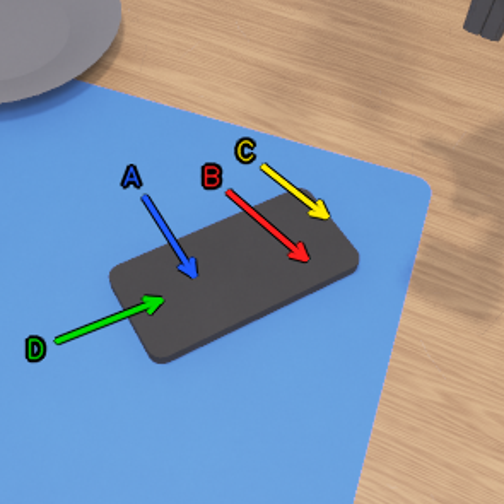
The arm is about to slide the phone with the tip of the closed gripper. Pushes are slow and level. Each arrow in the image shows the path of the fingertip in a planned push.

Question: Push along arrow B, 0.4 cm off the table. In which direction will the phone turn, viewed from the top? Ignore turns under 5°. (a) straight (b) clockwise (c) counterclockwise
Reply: b
